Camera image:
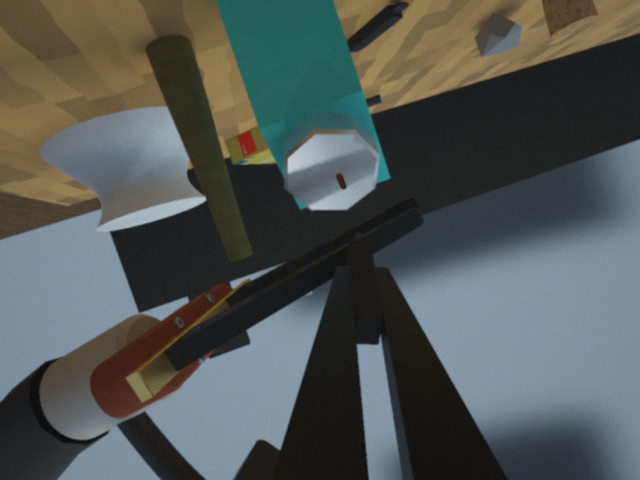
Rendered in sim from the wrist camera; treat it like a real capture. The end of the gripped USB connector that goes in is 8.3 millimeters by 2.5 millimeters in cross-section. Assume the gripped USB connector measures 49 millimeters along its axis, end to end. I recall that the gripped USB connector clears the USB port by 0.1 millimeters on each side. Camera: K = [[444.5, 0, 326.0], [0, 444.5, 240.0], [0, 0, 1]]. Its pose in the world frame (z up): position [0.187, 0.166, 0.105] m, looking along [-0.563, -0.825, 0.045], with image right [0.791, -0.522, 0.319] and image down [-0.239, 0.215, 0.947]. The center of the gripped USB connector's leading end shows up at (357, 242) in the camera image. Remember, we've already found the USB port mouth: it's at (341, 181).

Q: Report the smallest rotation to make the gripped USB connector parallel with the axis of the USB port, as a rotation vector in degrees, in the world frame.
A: [12, -6, 0]

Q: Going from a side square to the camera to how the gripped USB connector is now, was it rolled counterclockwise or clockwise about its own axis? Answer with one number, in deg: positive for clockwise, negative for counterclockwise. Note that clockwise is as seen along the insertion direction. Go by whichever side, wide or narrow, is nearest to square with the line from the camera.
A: +10

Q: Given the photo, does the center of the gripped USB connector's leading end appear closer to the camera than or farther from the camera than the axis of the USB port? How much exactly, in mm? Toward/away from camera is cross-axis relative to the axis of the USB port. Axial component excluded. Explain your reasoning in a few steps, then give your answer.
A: Leading end at (357, 242), USB port at (341, 181)
Gap along the axis ≈ 33.8 mm
Pushed straight in, it lands at (346, 189)
Its miss has a component of 8.4 px farther from the camera
Scale that way ≈ 2.01 px/mm
Offset = 8.4 / 2.01 = 4.2 mm
Final answer: Farther, 4.2 mm

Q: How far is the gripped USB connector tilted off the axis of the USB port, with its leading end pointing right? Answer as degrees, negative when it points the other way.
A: +2

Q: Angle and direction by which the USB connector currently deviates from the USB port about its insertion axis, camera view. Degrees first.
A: 22° clockwise

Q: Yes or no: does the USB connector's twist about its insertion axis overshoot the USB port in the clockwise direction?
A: Yes

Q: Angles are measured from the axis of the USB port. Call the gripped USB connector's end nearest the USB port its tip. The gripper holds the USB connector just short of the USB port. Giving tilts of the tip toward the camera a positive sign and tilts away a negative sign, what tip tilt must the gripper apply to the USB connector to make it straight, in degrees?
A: +13°

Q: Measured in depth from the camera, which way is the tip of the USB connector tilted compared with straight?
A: Away from the camera

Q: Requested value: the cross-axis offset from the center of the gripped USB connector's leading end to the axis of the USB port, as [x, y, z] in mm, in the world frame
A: [0.5, 2.7, -3.5]

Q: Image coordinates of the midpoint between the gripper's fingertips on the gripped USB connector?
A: (361, 273)

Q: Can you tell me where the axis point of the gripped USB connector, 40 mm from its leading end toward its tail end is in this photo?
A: (365, 310)

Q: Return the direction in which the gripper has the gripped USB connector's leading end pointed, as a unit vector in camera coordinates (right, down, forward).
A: [0.00, -0.47, 0.88]

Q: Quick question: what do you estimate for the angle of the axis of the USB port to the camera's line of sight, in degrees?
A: 34 degrees

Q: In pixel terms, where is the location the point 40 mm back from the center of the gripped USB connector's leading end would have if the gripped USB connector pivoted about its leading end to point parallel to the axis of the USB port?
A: (375, 332)

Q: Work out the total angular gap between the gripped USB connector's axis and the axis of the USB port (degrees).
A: 14 degrees
